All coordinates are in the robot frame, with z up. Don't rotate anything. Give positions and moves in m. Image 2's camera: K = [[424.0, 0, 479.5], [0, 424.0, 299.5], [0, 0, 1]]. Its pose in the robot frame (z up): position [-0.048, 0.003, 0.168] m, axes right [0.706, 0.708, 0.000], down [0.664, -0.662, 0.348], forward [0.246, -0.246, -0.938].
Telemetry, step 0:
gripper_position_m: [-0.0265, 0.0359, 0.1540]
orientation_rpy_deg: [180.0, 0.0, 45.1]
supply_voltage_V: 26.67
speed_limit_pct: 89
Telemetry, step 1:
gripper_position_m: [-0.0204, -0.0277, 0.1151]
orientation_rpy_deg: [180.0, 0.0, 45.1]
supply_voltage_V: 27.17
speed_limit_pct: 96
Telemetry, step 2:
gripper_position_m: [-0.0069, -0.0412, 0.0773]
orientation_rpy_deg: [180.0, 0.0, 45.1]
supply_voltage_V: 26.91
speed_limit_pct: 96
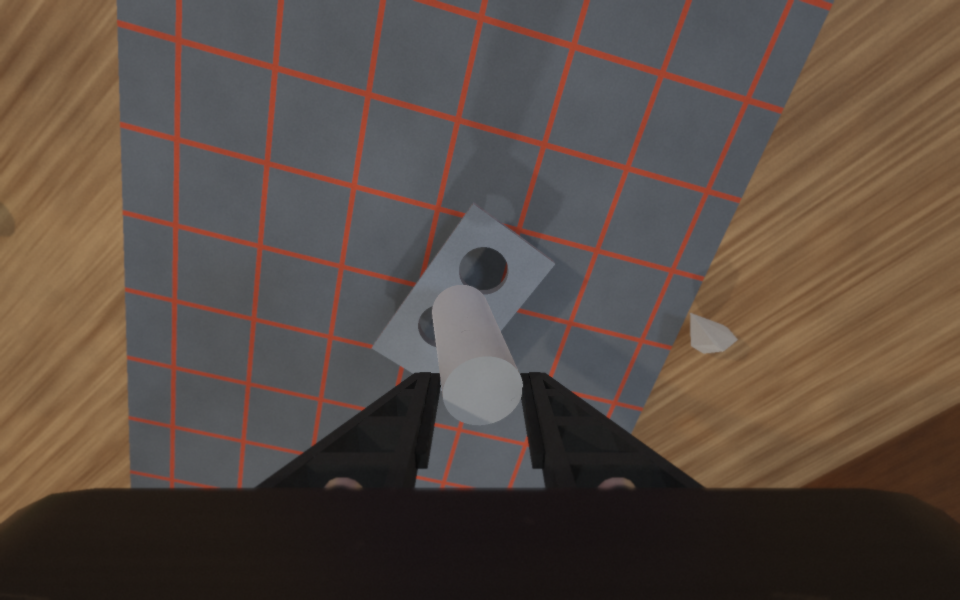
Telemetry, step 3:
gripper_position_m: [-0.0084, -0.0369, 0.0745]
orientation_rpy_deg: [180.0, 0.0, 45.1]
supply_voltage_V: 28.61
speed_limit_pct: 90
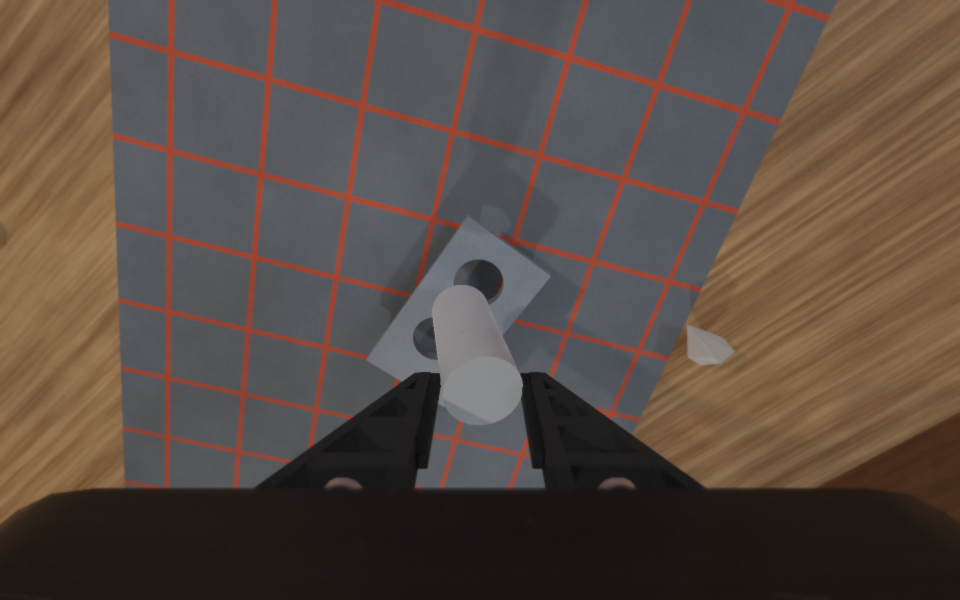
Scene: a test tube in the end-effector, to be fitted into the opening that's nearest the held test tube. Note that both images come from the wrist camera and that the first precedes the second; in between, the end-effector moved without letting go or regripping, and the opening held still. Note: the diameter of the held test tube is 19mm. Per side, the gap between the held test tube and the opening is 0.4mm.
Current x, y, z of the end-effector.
[-0.0084, -0.0369, 0.0745]
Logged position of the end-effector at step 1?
[-0.0204, -0.0277, 0.1151]
